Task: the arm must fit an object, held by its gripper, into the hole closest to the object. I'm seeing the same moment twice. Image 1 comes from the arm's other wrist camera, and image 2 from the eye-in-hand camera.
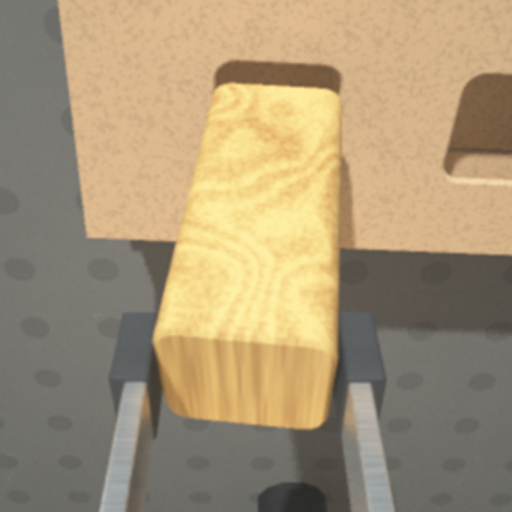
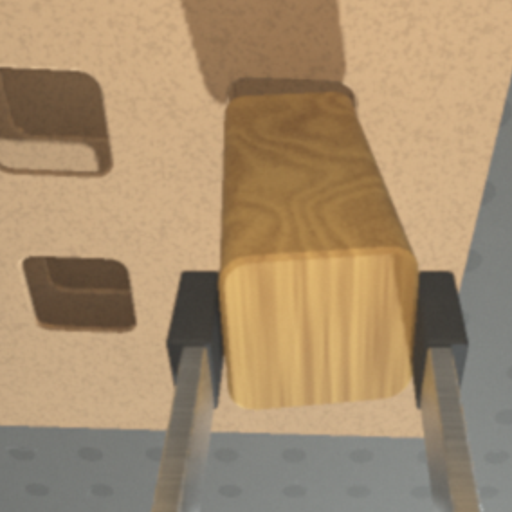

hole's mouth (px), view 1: (275, 121)
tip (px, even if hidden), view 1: (276, 135)
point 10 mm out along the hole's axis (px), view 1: (276, 136)
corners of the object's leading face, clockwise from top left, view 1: (215, 83), (340, 91), (329, 182), (220, 174)
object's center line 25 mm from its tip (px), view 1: (269, 190)
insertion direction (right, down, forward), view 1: [0.00, -0.59, 0.80]
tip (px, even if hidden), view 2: (290, 151)
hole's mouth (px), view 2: (290, 135)
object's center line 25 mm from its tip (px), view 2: (296, 189)
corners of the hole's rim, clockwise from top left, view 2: (227, 78), (357, 84), (347, 186), (230, 181)
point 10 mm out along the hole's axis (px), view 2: (289, 153)
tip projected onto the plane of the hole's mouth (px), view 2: (291, 135)
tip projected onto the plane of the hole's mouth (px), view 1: (275, 121)

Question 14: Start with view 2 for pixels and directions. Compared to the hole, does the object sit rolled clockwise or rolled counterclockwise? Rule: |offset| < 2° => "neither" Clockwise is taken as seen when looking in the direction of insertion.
counterclockwise

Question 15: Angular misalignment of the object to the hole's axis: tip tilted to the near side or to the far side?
far side

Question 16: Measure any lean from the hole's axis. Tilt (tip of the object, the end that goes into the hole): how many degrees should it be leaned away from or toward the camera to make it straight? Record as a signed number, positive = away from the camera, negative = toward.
-11°

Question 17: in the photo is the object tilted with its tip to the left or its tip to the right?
left

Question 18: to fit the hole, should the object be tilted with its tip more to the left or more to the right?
right
